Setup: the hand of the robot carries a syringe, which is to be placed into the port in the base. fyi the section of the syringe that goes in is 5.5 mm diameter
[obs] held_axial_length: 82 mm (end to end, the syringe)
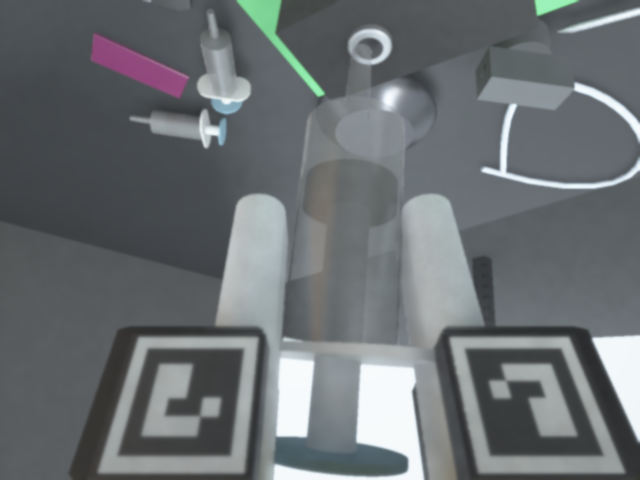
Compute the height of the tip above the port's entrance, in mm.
0.2
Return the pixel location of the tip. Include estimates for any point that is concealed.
(361, 51)
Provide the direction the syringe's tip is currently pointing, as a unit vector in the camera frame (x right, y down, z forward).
[0.09, -0.94, 0.33]
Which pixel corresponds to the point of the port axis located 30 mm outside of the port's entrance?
(361, 164)
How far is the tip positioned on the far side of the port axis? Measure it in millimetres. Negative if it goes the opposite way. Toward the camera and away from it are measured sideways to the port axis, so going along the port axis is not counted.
0.6
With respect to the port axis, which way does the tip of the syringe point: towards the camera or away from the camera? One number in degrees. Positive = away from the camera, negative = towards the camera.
-2
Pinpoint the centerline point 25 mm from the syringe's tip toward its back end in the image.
(354, 147)
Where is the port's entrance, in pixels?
(369, 49)
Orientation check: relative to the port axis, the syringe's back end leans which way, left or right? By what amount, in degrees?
0 deg
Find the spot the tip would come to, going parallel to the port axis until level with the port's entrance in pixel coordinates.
(361, 50)
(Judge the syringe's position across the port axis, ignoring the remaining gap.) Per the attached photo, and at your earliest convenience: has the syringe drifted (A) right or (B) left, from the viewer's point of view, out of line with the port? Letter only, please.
B
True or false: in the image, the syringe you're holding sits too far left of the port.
True
